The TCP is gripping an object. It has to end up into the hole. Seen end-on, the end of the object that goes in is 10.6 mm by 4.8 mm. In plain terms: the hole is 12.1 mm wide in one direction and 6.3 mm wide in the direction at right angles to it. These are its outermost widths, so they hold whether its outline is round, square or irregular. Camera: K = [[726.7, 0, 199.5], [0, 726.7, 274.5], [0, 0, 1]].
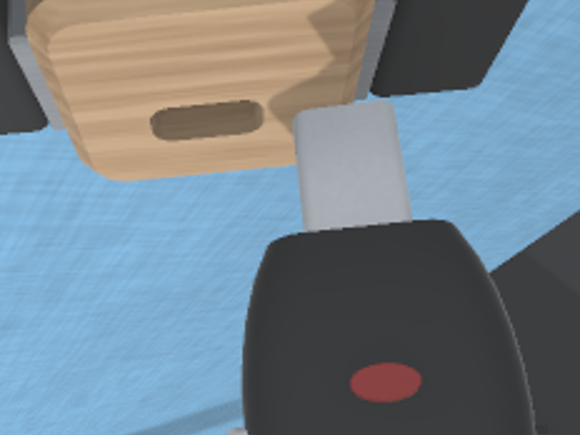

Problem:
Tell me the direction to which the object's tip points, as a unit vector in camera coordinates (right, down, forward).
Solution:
[-0.05, -0.93, 0.35]

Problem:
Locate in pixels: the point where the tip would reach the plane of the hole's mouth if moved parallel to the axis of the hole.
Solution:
(341, 112)

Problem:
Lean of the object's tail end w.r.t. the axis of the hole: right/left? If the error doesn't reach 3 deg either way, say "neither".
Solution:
neither

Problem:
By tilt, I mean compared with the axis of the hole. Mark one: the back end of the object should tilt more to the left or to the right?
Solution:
right

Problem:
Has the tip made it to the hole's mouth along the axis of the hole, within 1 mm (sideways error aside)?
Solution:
Yes

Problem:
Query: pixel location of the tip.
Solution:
(342, 116)

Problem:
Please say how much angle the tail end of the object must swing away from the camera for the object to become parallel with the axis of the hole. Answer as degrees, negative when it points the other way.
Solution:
-1

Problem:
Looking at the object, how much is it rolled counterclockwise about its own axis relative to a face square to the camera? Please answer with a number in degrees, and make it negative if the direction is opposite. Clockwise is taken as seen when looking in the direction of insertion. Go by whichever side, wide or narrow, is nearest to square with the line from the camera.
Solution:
-5

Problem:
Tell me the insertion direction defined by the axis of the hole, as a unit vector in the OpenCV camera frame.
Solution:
[-0.07, -0.92, 0.37]

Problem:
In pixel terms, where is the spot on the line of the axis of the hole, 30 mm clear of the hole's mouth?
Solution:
(232, 399)

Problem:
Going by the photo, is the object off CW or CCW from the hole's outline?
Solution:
It's off 5° CCW.

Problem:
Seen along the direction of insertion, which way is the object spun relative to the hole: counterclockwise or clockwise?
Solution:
It's spun counterclockwise.

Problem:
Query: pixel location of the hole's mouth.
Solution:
(207, 121)

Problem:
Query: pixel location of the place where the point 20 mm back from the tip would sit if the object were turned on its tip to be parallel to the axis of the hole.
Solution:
(372, 291)
